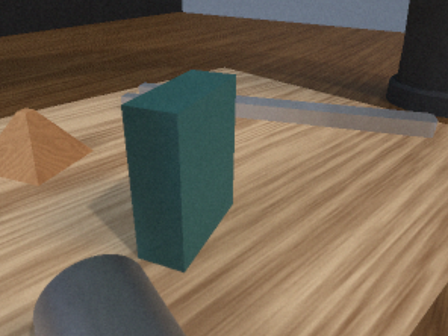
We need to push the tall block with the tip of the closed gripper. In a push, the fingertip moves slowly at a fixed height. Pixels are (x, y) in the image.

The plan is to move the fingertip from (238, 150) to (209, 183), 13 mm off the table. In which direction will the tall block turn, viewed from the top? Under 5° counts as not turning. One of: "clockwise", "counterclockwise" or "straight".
straight
